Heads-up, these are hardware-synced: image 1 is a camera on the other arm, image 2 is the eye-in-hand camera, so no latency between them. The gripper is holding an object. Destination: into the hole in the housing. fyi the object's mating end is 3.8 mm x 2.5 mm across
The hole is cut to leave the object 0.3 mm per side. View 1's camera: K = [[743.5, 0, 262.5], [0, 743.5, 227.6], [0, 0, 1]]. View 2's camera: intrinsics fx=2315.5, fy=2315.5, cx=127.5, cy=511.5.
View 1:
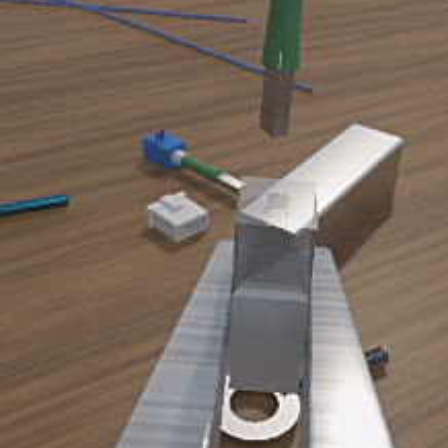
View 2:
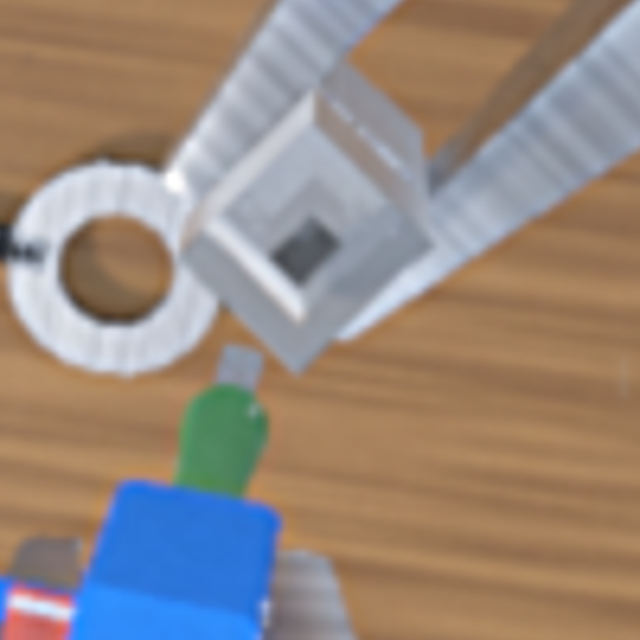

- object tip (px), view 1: [273, 131]
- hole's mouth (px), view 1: [277, 201]
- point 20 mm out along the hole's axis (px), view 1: [287, 68]
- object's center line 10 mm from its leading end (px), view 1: [280, 64]
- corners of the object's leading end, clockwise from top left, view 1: [259, 127], [273, 124], [287, 135], [272, 138]
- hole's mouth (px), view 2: [304, 251]
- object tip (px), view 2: [239, 375]
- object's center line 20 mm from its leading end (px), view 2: [208, 491]
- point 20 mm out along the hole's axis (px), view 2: [298, 346]
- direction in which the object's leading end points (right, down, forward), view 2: [0.13, -0.37, 0.92]
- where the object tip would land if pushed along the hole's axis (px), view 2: [244, 338]
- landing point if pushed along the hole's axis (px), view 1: [270, 176]

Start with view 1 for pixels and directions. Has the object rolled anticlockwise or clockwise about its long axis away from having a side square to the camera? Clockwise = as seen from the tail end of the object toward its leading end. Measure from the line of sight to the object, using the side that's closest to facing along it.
anticlockwise

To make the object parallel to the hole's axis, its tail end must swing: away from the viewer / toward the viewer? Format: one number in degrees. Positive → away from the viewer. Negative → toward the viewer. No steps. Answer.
-2

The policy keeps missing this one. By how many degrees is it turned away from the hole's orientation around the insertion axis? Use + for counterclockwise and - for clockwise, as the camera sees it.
34°

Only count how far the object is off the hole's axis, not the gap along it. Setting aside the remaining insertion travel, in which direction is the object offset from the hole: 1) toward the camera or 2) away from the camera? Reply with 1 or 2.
2

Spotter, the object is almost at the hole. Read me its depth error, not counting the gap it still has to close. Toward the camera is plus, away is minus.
-7.0 mm

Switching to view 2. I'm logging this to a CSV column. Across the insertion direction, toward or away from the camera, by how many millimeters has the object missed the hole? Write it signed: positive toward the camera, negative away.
-6.3
